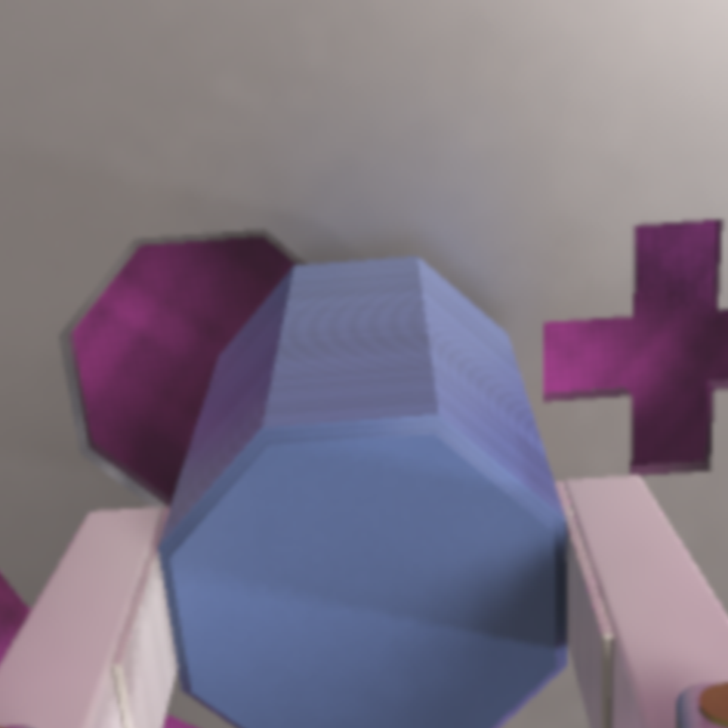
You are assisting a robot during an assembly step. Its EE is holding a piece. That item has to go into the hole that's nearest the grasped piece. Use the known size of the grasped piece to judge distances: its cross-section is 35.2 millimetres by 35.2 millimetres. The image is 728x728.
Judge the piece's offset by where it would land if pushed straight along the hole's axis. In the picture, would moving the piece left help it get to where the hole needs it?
Yes
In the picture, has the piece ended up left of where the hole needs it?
No
